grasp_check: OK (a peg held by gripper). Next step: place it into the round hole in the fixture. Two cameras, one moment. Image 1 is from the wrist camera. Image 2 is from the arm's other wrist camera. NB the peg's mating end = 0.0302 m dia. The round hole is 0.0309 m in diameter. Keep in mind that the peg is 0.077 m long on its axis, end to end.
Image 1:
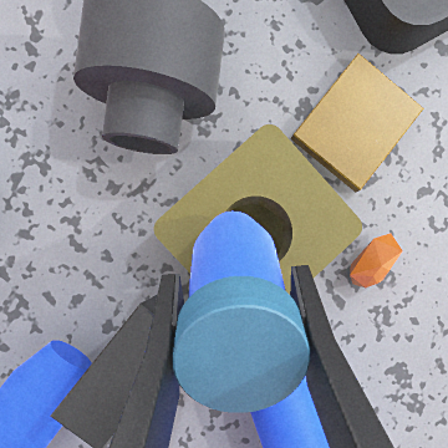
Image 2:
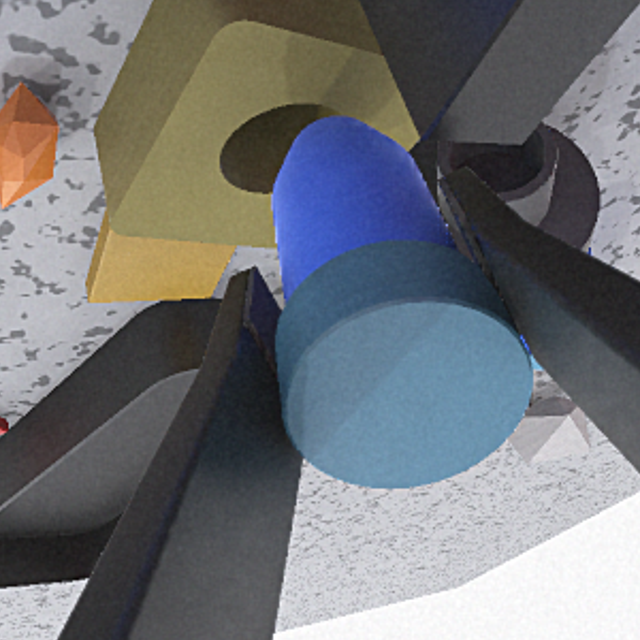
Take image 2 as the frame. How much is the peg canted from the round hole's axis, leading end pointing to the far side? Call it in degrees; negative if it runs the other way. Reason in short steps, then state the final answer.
If it were straight, the peg would be seen about 55° from end-on
It's seen about 27° from end-on
Its back end leans 55 - 27 = 28° to the near side, so its leading end points to the far side
So: 28
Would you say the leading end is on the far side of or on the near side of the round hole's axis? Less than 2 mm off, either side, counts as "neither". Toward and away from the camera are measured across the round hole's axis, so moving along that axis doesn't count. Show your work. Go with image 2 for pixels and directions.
Leading end at (335, 160), round hole at (286, 151)
Gap along the axis ≈ 8.7 mm
Pushed straight in, it lands at (324, 130)
Its miss has a component of 6.7 px to the near side
Scale that way ≈ 2.73 px/mm
Offset = 6.7 / 2.73 = 2.5 mm
So: near side
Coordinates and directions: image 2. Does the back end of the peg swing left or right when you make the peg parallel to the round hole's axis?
right
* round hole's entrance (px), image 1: (256, 232)
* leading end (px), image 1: (233, 235)
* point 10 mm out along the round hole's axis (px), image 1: (258, 231)
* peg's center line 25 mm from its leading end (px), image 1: (235, 265)
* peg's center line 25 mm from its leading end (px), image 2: (352, 216)
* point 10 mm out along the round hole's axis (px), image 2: (297, 186)
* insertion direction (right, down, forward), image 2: [-0.26, -0.83, 0.50]
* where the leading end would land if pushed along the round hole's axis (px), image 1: (232, 236)
